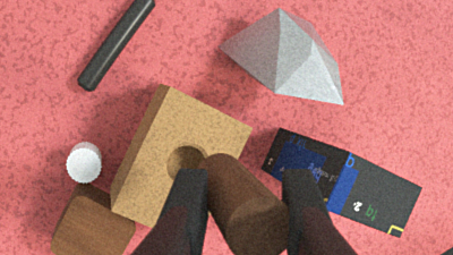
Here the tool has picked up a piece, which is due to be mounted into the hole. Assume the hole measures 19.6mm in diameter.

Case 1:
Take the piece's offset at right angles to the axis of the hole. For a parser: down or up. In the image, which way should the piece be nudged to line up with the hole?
down

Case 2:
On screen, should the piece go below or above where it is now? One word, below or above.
below

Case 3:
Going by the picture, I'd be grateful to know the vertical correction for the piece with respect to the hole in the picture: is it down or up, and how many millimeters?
Down, 5 mm

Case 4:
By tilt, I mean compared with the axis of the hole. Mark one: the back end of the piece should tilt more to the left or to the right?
right

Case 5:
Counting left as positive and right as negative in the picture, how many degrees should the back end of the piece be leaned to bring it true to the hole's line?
-3.2°

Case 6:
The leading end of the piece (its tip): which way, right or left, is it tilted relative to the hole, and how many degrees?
Right, 3.2°

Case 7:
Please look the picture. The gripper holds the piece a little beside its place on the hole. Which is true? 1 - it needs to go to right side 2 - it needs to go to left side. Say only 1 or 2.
2
